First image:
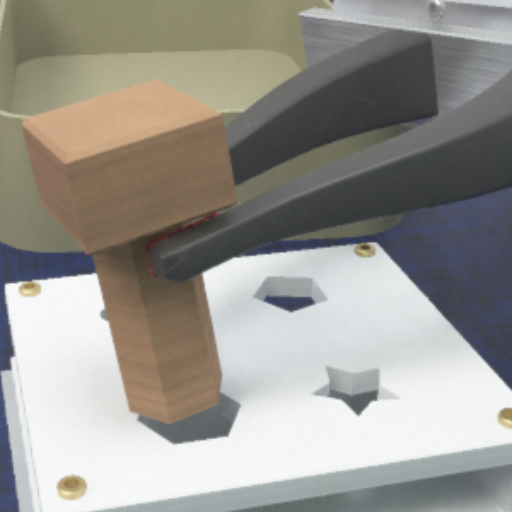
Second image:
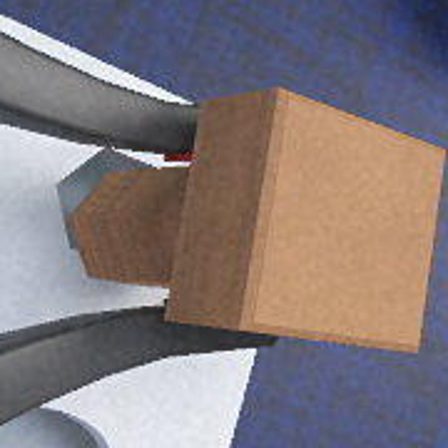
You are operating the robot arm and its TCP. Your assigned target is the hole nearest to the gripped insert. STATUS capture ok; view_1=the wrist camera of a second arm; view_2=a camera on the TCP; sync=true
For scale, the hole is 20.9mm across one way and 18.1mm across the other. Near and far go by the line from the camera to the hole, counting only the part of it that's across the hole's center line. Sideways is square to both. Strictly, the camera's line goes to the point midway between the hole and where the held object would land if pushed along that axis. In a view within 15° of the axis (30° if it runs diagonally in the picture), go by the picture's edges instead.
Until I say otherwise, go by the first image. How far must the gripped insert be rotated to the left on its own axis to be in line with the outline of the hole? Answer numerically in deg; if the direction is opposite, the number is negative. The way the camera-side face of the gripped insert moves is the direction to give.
10
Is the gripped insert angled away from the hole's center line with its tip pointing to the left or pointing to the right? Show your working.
Tip at (176, 392)
50 mm back along its center line: (125, 156)
If it were straight, that would be at (175, 154)
The difference has a component of 50.3 px to the left
At about 5.67 px/mm, that's 50.3 / 5.67 = 8.9 mm
Its tail end leans asin(8.9 / 50) = 10° that way, so its tip points to the right
Answer: Right
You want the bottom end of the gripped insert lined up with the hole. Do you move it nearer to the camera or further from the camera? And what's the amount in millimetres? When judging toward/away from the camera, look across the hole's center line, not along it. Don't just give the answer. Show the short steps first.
The first image: tip at (176, 392), hole at (189, 412)
The second image: tip at (126, 230), hole at (119, 208)
Let g be the gap along the axis, d the offset away from the first image's camera, and s the offset to the right in the first image
s ≈ -2.5 mm
In the first image it looks 3.7 mm out along the axis: 0.81 g + 0.59 d = 3.7
In the second image it looks -0.4 mm out along the axis: 0.35 g - 0.78 d - 0.52 s = -0.4
Solving: g = 2.2 mm, d = 3.2 mm
Answer: Nearer, 3.2 mm
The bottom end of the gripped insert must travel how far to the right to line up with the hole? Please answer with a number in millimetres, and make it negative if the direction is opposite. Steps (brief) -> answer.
Tip at (176, 392), hole at (189, 412)
Gap along the axis ≈ 2.2 mm
Pushed straight in, it lands at (176, 402)
Its miss has a component of 12.6 px to the left
Scale that way ≈ 5.14 px/mm
Offset = 12.6 / 5.14 = 2.5 mm
Answer: 2.5
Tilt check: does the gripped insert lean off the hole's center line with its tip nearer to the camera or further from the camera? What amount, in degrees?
Nearer, 1 degree
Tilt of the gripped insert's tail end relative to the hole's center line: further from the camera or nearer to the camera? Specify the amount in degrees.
Further, 1 degree
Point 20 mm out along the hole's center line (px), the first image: (189, 322)
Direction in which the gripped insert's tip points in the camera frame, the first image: [0.18, 0.91, 0.37]
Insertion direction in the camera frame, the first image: [0.00, 0.92, 0.40]
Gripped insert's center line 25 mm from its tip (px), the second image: (210, 230)
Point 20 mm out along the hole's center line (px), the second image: (165, 189)
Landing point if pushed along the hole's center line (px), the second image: (122, 231)
